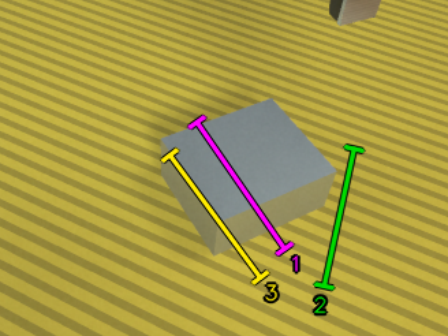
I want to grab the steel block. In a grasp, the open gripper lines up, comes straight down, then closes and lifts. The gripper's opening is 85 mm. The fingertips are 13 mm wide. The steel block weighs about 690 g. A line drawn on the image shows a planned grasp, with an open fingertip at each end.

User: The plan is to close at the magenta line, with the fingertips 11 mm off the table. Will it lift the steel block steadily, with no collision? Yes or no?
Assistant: Yes
